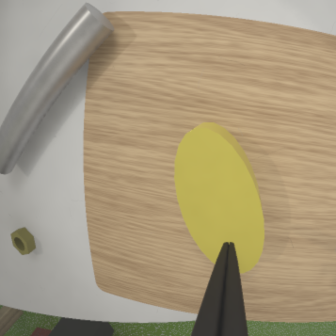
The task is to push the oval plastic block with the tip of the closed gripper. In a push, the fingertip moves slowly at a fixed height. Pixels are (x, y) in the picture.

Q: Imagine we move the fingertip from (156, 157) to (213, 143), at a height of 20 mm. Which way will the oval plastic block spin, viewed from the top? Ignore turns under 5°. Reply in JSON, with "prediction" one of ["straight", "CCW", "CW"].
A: {"prediction": "CW"}
